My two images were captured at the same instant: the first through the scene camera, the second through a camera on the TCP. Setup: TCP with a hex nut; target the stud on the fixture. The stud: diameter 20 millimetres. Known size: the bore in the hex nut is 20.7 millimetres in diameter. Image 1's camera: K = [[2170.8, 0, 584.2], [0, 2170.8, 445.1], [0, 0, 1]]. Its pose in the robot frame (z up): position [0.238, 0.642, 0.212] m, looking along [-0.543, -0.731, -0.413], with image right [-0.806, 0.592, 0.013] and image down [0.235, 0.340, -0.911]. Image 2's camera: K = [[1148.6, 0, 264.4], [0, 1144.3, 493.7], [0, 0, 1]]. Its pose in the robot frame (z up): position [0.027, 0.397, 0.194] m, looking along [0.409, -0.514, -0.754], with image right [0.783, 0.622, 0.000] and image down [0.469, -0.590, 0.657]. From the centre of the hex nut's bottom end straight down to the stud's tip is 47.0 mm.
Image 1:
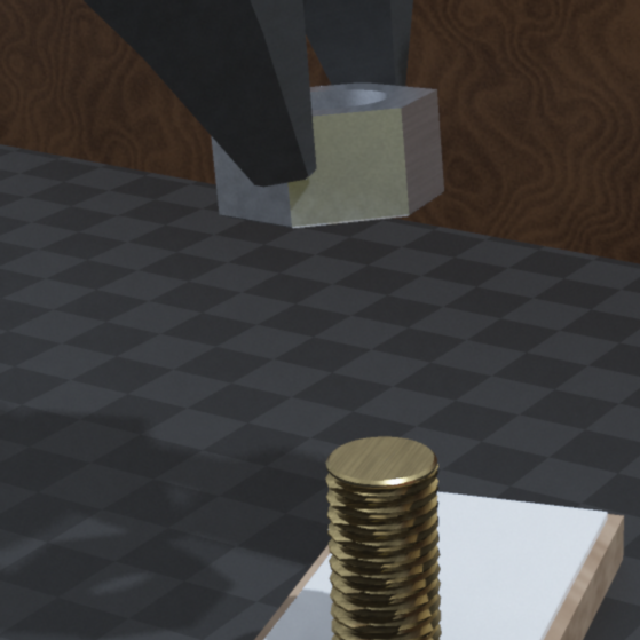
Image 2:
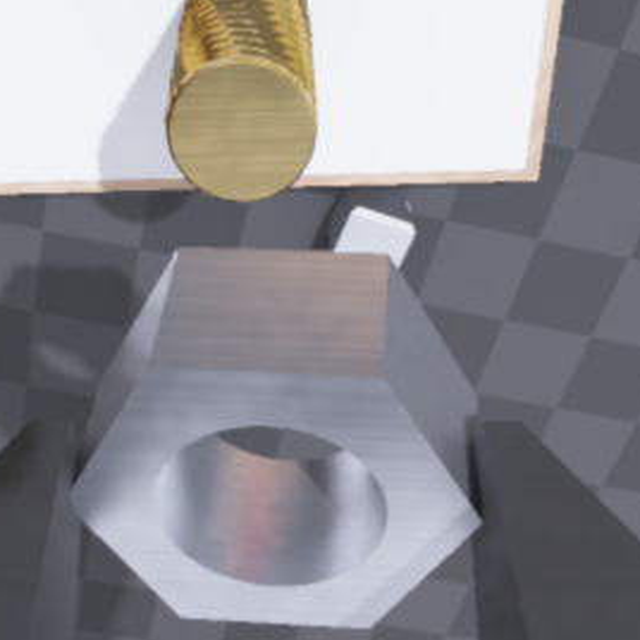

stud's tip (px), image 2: [241, 134]
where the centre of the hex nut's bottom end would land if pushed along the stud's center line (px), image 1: [342, 466]
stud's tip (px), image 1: [381, 458]
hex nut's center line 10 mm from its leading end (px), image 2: [277, 456]
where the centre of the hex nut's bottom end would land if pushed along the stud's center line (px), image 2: [281, 173]
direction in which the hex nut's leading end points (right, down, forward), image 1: [0.05, 0.95, 0.30]
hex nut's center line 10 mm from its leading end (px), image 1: [328, 143]
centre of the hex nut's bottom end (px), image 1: [333, 204]
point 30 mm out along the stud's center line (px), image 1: [377, 295]

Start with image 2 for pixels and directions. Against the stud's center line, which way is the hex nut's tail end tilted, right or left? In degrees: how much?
5.6° left

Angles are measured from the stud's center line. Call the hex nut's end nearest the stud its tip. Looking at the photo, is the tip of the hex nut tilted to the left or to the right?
To the right.
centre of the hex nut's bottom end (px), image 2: [286, 385]

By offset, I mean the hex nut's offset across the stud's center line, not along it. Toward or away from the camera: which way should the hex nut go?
Toward the camera

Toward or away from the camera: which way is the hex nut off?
Away from the camera

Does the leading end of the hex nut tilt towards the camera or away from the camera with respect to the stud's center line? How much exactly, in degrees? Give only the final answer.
5.3° towards

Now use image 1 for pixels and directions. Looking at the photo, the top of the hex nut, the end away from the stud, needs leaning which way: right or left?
right

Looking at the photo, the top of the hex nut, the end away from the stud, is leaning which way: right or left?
left

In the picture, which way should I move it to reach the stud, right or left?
right

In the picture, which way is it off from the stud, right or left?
left
